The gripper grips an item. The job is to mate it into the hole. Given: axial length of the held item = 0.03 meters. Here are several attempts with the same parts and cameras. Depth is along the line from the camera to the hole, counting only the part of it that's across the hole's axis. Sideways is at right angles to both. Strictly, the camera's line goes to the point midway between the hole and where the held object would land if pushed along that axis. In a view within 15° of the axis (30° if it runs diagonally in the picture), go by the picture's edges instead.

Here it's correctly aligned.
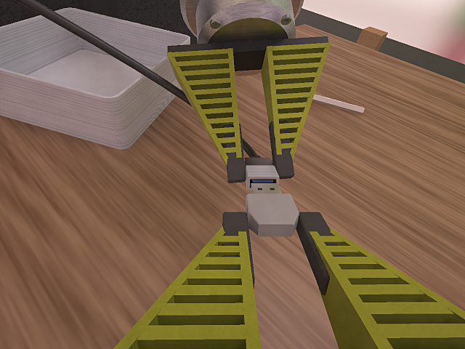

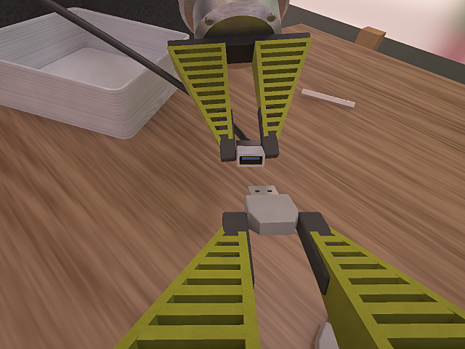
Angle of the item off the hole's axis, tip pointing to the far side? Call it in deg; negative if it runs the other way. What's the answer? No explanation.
3
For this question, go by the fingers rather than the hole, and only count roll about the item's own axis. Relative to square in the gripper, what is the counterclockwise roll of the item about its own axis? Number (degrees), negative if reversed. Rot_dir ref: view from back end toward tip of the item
0
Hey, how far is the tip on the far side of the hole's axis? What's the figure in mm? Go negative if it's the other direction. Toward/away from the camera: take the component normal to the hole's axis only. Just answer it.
6
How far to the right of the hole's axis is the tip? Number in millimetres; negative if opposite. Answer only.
1

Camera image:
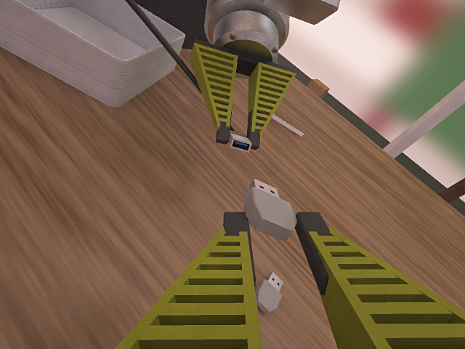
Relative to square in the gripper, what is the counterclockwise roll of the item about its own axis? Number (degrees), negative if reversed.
-26
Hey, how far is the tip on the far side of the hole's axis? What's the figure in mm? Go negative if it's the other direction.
-3
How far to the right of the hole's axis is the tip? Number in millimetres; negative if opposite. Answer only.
-2

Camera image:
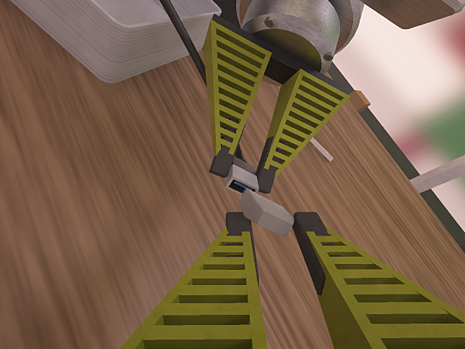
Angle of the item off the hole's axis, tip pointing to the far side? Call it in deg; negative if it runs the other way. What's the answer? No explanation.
15
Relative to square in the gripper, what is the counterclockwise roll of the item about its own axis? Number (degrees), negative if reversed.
-29
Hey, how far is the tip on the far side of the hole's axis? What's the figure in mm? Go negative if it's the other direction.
2
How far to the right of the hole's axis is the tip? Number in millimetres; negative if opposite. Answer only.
5

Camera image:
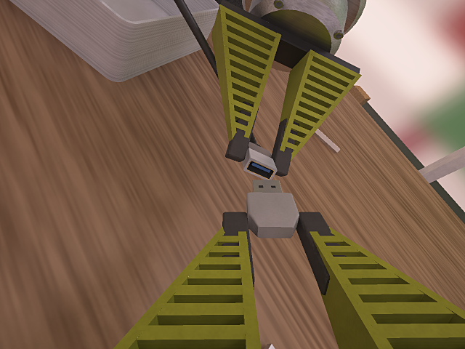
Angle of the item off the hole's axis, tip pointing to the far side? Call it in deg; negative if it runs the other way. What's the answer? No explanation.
-3
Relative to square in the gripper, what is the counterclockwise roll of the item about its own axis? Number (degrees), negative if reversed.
0
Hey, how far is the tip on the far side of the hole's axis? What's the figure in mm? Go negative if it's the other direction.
3
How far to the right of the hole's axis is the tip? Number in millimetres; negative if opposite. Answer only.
1

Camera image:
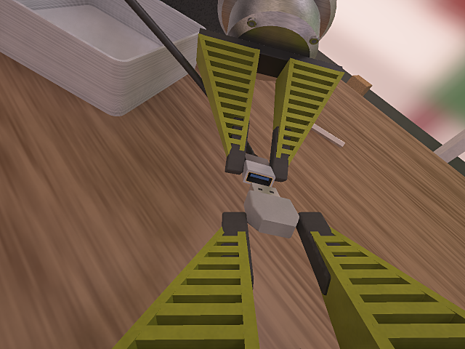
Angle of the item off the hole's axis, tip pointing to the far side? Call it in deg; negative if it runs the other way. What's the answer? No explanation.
1
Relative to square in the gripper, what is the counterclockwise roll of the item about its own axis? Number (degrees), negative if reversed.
-15
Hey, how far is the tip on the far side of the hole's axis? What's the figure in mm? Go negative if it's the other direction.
0

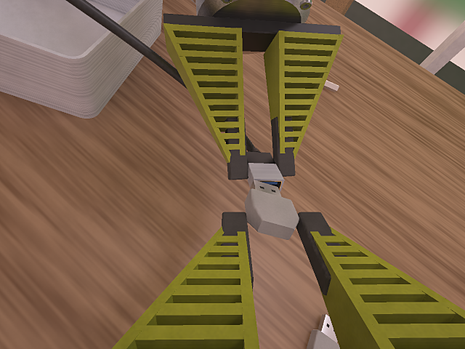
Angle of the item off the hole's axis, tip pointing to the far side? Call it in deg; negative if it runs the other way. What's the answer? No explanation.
13
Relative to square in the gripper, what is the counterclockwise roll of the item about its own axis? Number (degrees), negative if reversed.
-18
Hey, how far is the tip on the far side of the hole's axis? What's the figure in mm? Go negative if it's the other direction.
-1
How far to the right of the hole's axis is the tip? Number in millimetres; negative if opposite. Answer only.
-2

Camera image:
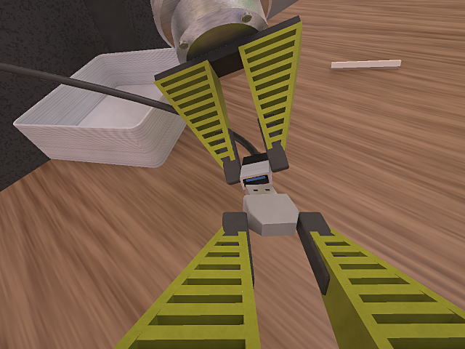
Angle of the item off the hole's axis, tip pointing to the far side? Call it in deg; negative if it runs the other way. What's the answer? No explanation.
5
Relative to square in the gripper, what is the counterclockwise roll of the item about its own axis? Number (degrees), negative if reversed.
-2
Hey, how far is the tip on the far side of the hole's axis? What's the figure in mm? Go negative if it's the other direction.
-1
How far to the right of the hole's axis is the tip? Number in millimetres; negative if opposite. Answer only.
1
